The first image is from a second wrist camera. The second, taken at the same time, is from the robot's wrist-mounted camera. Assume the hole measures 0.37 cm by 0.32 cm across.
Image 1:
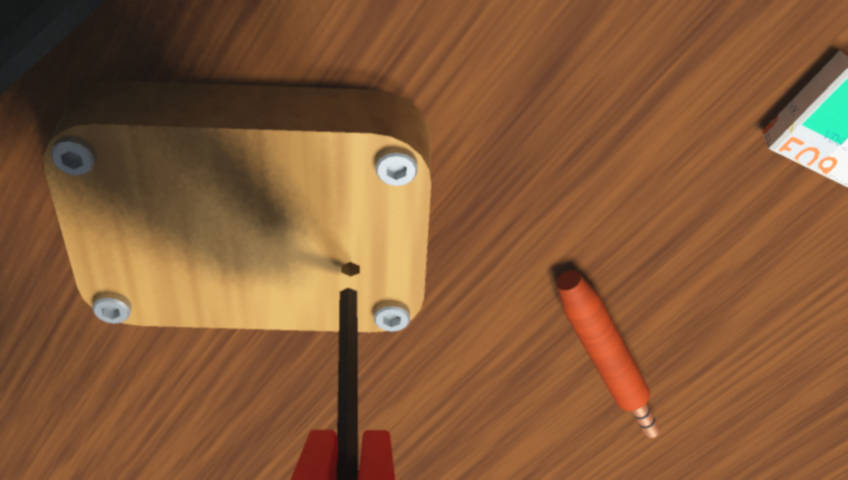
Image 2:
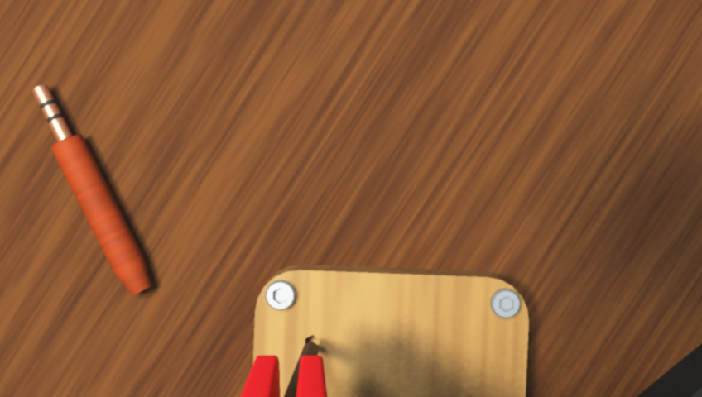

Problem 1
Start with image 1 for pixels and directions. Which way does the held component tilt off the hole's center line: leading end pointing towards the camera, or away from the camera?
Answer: Away
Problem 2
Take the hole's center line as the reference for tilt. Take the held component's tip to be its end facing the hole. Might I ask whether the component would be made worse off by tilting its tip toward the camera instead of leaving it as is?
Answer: No
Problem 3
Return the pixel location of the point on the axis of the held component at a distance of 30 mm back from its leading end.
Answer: (347, 438)
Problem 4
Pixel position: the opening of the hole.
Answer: (350, 269)
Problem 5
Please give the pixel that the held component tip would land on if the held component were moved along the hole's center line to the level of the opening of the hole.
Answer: (350, 269)
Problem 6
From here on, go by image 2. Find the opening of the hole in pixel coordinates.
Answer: (312, 343)
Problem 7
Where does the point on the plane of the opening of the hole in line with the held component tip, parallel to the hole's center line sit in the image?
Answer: (312, 343)
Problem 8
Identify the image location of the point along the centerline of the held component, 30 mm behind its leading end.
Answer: (295, 392)
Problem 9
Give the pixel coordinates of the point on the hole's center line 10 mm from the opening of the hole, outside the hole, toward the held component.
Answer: (310, 353)
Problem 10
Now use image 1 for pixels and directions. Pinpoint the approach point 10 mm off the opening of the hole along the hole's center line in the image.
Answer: (347, 312)
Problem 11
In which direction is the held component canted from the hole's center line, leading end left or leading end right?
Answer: Left
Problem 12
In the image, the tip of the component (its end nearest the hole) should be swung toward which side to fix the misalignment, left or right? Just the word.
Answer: right
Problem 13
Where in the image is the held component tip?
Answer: (348, 294)
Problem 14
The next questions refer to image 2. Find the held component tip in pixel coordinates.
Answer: (311, 348)
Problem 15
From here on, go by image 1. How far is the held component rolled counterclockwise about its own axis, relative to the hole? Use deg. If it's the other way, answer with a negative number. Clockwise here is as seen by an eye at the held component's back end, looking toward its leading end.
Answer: 1.7
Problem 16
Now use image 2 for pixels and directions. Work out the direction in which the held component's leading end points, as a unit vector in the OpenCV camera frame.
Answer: [0.04, -0.07, 1.00]
